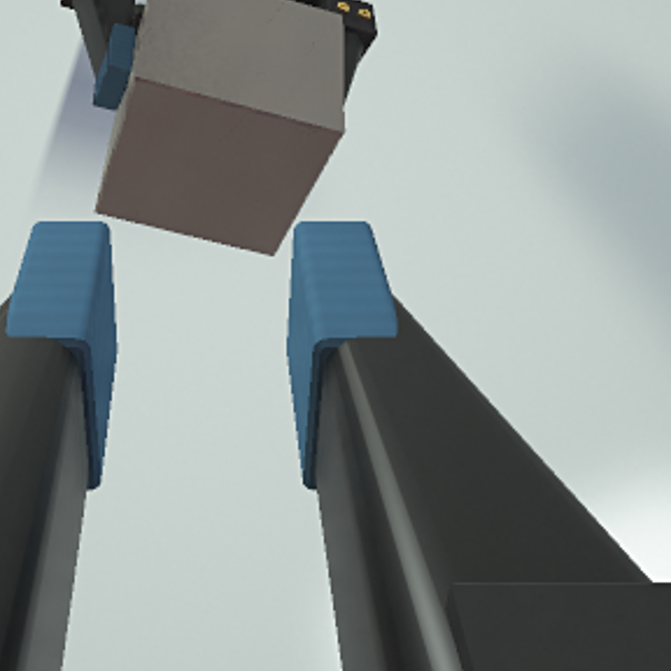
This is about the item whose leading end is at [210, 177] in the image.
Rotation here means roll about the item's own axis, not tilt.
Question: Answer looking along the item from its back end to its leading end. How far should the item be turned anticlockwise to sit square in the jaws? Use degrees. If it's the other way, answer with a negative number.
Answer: 4
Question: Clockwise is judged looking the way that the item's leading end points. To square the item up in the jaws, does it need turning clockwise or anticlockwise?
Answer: anticlockwise
